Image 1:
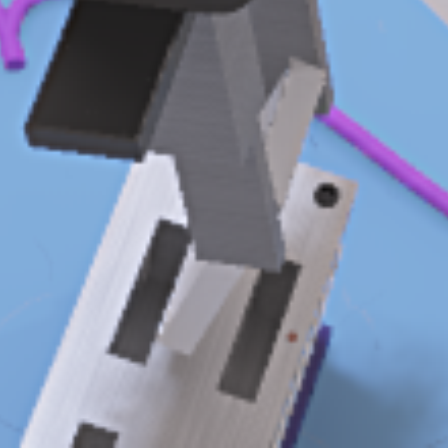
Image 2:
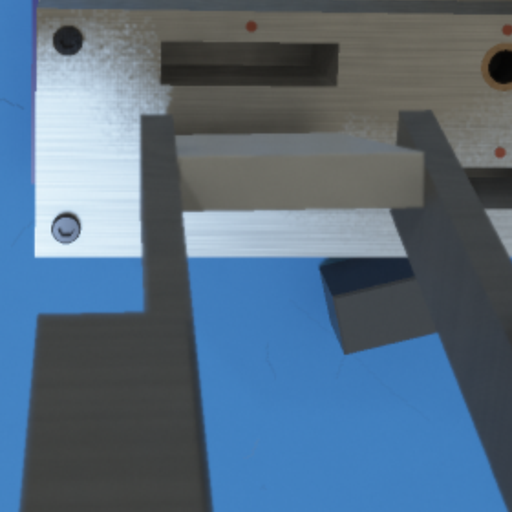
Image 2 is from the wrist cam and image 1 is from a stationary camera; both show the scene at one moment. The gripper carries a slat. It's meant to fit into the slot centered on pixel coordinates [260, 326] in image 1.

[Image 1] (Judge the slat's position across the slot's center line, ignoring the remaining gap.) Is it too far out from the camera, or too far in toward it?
Too far out from the camera, 2 mm.
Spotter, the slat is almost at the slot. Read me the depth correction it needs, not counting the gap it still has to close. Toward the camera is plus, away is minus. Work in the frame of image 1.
+2 mm
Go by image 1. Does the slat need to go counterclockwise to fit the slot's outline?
No
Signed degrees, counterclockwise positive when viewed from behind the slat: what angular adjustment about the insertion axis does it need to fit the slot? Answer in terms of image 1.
-1.5
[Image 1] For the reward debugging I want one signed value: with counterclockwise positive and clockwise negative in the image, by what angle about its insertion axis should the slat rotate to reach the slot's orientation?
-1.5°
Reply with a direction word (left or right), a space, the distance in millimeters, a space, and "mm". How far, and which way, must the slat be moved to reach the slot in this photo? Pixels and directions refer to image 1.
right 14 mm
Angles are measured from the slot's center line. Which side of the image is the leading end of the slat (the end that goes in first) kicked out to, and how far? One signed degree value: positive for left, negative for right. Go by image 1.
9.9°
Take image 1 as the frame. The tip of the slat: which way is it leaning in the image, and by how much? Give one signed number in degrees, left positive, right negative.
9.9°
